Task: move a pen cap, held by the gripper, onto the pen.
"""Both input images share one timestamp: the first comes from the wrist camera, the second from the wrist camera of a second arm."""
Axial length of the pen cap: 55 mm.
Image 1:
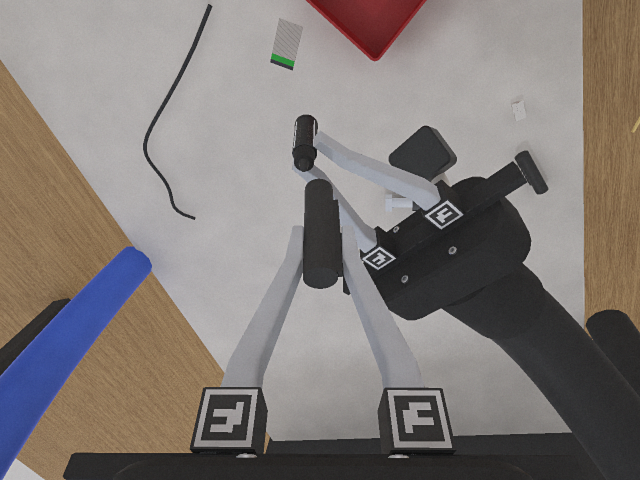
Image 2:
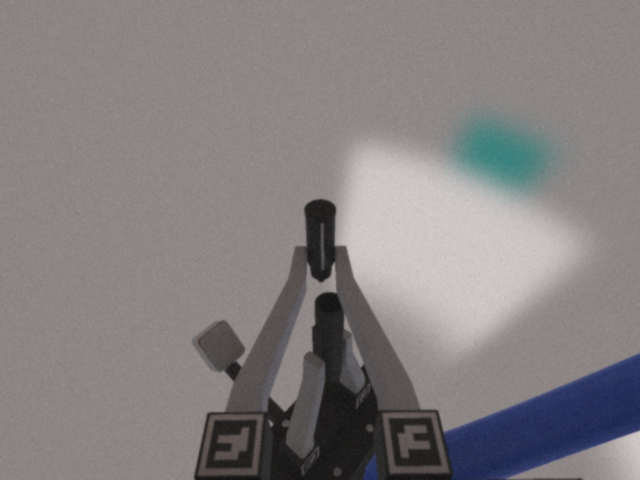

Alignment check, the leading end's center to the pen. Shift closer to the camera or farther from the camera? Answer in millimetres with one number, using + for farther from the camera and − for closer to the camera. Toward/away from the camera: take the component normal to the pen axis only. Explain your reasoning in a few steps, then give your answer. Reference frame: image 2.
Image 2: leading end at [329, 302], pen at [321, 280]
Image 1: leading end at [318, 189], pen at [303, 169]
Let g be the gap along the axis, d the offset away from image 2's camera, and s the offset to the right in image 2
s ≈ 4.0 mm
In image 2 it looks 10.2 mm out along the axis: 0.68 g - 0.73 d + 0.01 s = 10.2
In image 1 it looks 8.1 mm across the axis (right is positive): -0.81 d - 0.58 s = 8.1
Solving: g = 1.1 mm, d = -12.9 mm
So: 12.9
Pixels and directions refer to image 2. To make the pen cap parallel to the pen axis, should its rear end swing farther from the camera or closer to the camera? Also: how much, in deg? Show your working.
Leading end at [329, 302]
50 mm back along its center line: [329, 364]
If it were straight, that would be at [329, 362]
The difference has a component of 2.1 px closer to the camera
At about 1.69 px/mm, that's 2.1 / 1.69 = 1.2 mm
Its rear end leans asin(1.2 / 50) = 1° that way, so its leading end points farther from the camera
So: Farther, 1 degree
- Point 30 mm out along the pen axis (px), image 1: [301, 210]
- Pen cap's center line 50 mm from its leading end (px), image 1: [320, 268]
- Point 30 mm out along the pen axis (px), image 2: [321, 319]
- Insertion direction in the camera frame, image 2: [-0.01, -0.75, -0.66]
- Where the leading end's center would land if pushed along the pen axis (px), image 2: [329, 301]
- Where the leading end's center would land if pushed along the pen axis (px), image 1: [318, 188]
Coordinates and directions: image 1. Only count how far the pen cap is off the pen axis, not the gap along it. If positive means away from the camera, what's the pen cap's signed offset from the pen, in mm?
+10.9 mm
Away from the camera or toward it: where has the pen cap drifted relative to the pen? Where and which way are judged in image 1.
Away from it
